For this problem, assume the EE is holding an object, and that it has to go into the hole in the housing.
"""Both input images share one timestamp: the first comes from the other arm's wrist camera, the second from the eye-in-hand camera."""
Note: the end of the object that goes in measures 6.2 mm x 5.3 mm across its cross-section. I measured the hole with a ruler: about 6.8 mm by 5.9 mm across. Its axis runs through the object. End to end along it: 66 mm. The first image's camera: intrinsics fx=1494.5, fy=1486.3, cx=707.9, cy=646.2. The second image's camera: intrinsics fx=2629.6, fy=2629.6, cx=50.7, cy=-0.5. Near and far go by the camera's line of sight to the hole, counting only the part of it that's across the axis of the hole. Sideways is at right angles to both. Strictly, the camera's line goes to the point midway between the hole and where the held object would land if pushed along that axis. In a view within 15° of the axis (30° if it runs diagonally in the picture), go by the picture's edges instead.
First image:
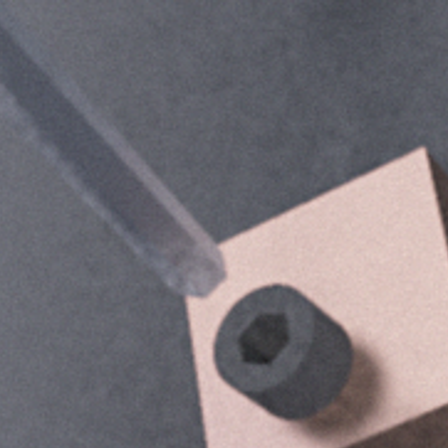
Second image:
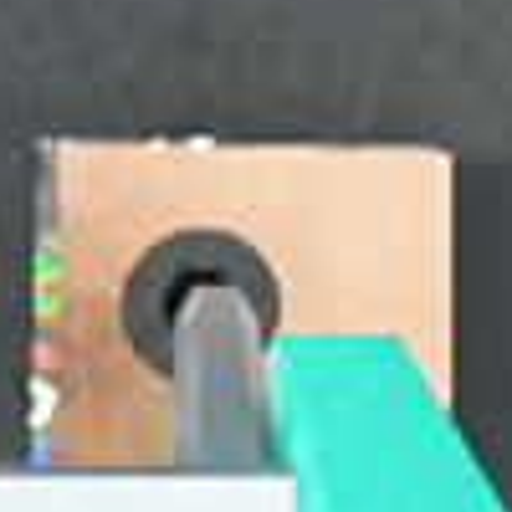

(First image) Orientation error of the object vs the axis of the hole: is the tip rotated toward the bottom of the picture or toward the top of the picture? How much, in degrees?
down, 7 degrees
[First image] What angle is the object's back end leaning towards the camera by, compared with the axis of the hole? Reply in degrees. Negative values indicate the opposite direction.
8
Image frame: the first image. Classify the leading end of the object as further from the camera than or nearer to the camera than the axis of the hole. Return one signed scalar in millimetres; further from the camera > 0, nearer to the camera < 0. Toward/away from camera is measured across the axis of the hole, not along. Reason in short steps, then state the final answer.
Tip at [202, 275], hole at [262, 337]
Gap along the axis ≈ 11.6 mm
Pushed straight in, it lands at [272, 329]
Its miss has a component of 2.5 px nearer to the camera
Scale that way ≈ 7.04 px/mm
Offset = 2.5 / 7.04 = 0.4 mm
Answer: -0.4
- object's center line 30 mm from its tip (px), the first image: [23, 82]
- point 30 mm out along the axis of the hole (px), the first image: [57, 181]
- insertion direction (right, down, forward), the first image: [0.33, 0.27, 0.90]
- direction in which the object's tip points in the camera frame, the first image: [0.16, 0.28, 0.95]
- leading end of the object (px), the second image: [216, 320]
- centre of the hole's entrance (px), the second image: [202, 306]
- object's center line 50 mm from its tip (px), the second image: [227, 466]
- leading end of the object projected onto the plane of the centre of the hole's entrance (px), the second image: [207, 321]
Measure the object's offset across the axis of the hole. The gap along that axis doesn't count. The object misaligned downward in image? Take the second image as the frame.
Yes
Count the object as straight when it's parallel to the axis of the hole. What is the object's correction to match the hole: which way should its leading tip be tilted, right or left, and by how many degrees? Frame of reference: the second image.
Left, 3 degrees
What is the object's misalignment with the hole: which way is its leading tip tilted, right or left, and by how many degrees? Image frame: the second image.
Right, 3 degrees
